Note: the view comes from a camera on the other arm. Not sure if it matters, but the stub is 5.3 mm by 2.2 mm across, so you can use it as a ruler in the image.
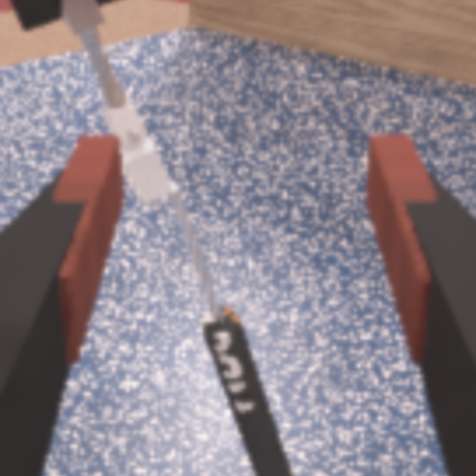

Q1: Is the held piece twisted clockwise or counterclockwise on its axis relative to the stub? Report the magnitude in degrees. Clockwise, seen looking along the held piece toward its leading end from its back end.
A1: Unclear from this view: somewhere between 31.0° clockwise and 3.0° counterclockwise. I'd look again from closer, or from another side.
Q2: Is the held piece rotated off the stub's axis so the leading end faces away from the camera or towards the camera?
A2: Away
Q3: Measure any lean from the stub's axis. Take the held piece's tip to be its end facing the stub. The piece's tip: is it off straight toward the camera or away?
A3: Away, by 8.2°.
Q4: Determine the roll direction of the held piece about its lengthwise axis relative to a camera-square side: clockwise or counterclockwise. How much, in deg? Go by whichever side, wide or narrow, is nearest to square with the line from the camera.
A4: Hard to tell from this view: probably between 3.0° clockwise and 32.0° counterclockwise. I'd look again from closer, or from another side.
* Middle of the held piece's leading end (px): [150, 187]
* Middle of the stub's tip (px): [171, 183]
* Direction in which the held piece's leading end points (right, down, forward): [0.24, 0.77, 0.59]
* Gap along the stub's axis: 1.0 mm
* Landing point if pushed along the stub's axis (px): [152, 191]
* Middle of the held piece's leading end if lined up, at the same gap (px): [169, 180]
